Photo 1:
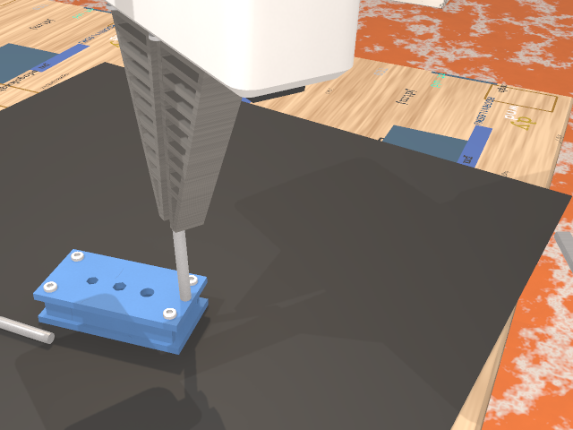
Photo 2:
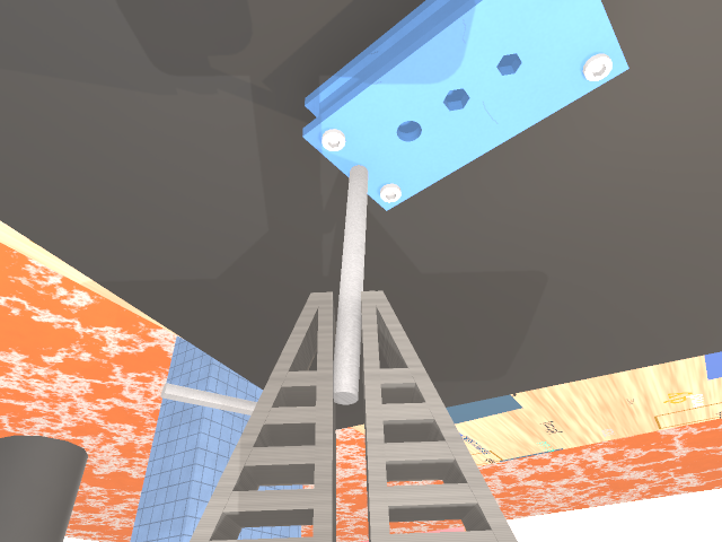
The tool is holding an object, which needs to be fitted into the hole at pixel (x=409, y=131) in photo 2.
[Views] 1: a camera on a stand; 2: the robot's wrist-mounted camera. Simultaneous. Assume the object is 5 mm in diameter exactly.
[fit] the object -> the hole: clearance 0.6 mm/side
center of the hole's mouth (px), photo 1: (147, 292)
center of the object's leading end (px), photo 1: (185, 297)
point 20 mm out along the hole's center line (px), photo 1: (143, 256)
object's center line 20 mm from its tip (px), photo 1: (182, 264)
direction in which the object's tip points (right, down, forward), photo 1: [-0.01, 0.77, 0.63]
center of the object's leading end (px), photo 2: (359, 172)
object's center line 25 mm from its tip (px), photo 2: (354, 238)
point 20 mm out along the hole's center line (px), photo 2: (417, 186)
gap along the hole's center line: 0 mm
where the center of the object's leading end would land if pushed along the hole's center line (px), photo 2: (359, 171)
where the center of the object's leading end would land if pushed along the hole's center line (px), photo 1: (185, 298)

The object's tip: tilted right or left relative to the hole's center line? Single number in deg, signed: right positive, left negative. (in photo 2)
4

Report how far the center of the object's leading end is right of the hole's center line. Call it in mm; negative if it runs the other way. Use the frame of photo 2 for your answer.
-14

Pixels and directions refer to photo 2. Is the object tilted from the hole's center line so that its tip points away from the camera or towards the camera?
away

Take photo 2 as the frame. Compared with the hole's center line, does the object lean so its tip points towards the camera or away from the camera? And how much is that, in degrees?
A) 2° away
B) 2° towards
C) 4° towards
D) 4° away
D

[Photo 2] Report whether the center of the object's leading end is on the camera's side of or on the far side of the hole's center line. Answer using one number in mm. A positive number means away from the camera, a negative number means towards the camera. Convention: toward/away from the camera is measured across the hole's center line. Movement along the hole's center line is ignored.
11

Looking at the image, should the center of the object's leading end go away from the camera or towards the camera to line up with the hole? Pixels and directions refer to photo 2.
towards

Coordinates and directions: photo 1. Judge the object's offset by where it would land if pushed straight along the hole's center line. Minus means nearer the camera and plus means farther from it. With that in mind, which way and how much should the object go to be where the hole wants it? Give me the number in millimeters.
+6 mm

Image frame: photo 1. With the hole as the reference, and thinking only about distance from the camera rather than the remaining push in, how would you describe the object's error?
Closer to the camera than the target

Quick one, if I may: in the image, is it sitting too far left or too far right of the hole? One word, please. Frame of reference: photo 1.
right

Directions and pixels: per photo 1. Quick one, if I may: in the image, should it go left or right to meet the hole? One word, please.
left
